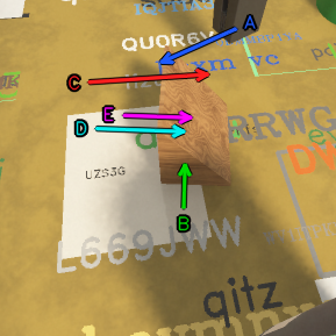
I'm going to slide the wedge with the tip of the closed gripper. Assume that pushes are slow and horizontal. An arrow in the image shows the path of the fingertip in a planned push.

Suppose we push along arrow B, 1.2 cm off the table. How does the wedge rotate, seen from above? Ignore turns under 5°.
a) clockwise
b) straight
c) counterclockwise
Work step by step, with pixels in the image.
The push goes from (183, 207) to (185, 165).
In the image, it goes mostly up.
The center of mass is at (187, 125). Projected to the push's height, it's at (187, 131).
The push's line passes through the center of mass.
Pushing up, through the center of mass, slides it with almost no turn.
Answer: b
